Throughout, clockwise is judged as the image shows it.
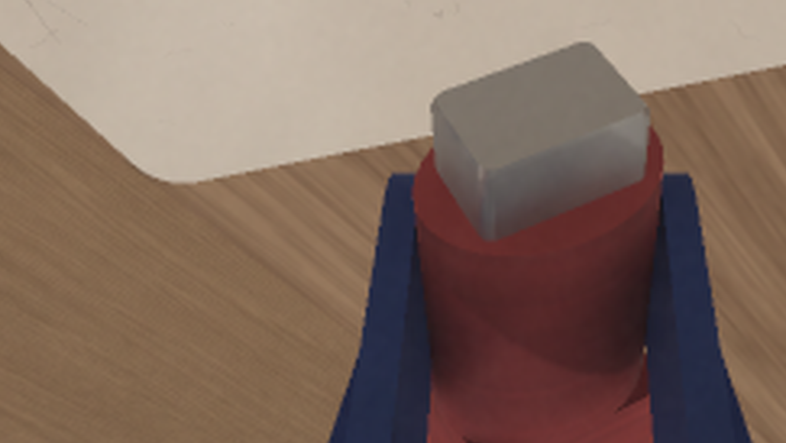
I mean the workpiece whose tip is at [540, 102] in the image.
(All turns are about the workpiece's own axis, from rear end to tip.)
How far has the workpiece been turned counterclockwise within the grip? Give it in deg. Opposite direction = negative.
+28

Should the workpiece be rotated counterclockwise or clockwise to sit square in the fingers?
Clockwise
